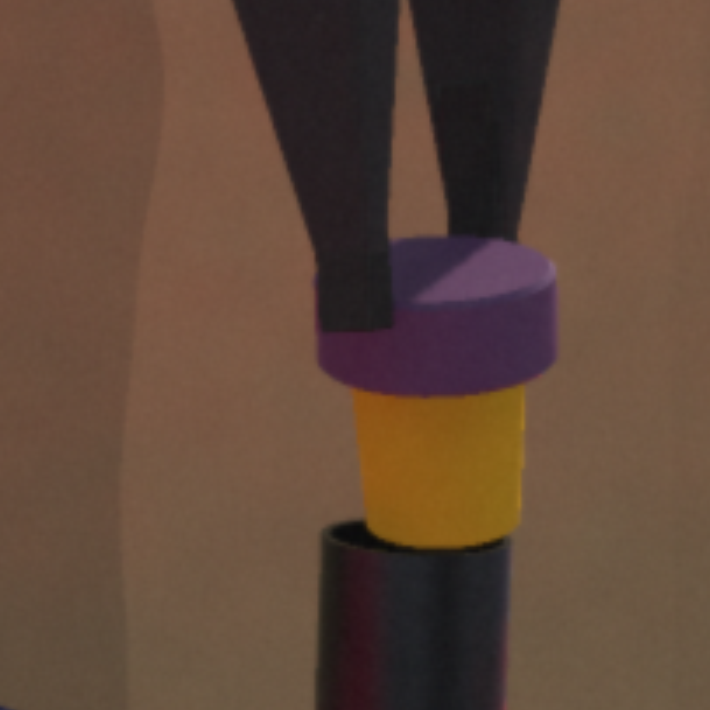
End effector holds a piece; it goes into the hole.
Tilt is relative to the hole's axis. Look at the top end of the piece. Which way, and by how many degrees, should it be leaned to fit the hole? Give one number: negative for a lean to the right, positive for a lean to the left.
-4°

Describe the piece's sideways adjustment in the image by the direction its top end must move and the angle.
Right, 4°

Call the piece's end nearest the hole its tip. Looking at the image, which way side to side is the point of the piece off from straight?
Right

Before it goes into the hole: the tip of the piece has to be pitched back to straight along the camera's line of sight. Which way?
Toward the lens

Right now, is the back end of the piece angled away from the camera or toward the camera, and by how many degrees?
Toward the camera, 9 degrees

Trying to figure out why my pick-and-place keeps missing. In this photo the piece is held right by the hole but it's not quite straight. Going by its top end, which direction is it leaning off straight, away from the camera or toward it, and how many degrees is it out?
Toward the camera, 9°

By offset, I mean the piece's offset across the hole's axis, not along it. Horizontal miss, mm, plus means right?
4 mm

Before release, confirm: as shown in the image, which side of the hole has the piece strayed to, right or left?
Right
